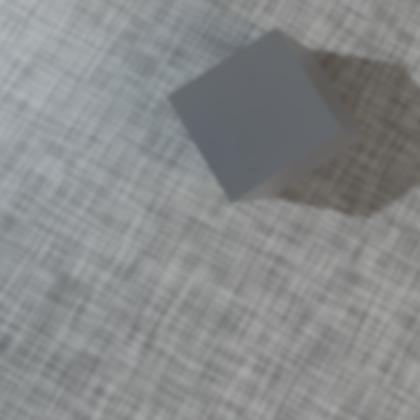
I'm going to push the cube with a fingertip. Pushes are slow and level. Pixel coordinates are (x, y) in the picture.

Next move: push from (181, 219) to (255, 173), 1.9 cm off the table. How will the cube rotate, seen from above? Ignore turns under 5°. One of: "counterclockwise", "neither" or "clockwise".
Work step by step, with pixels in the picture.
In the picture, it goes mostly right.
The center of mass is at (274, 117).
The push's line passes below the center of mass.
Pushing right, below the center of mass, turns it counterclockwise.
Answer: counterclockwise
